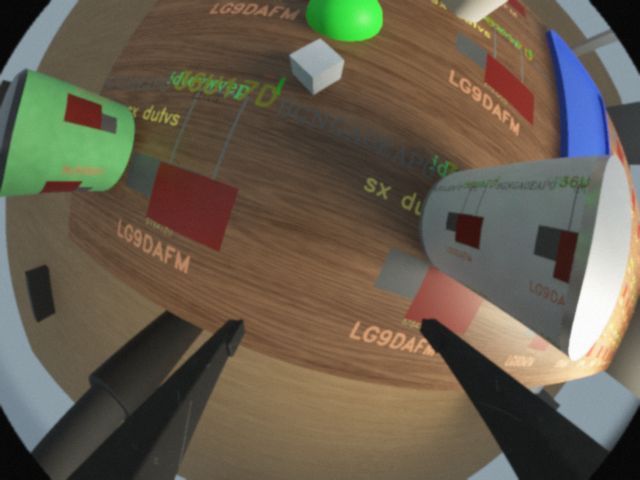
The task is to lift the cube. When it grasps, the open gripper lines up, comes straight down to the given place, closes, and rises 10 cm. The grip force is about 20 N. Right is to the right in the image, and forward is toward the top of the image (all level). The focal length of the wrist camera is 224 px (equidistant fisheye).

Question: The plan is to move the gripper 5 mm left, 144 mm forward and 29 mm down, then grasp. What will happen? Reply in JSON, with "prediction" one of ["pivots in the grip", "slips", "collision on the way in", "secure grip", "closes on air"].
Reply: {"prediction": "secure grip"}

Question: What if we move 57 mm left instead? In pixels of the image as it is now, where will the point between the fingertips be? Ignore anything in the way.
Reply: (219, 325)

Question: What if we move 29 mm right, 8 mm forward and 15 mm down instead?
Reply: (388, 298)

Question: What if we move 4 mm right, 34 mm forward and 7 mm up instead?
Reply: (348, 265)
